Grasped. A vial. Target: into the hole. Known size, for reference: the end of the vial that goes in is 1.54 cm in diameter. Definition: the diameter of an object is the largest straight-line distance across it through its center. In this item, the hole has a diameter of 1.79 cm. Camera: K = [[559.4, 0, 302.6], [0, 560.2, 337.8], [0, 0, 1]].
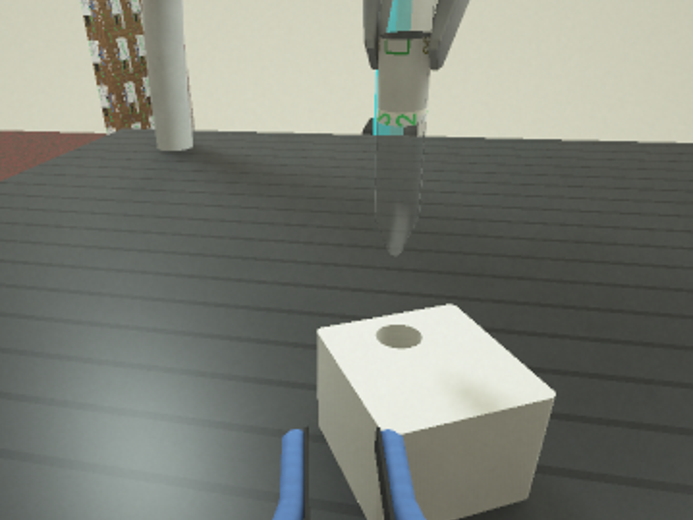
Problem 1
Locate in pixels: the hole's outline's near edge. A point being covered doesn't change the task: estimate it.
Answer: [398, 348]
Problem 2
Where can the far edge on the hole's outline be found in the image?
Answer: [399, 324]
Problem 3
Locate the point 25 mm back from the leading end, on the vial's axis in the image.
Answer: [397, 186]
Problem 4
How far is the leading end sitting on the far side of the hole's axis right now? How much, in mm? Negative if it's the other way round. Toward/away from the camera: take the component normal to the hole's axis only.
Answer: +2.9
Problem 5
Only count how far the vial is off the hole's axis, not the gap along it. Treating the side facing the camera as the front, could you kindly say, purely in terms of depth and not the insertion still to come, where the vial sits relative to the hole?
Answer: Behind it
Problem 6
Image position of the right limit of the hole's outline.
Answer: [422, 337]
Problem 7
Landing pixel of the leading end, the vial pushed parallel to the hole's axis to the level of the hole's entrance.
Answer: [389, 331]
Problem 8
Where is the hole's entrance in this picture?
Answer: [398, 336]
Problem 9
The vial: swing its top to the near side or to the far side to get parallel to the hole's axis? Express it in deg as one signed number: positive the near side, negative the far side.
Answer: -4
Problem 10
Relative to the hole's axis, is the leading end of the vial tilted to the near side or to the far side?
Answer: far side
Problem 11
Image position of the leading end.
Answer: [394, 253]
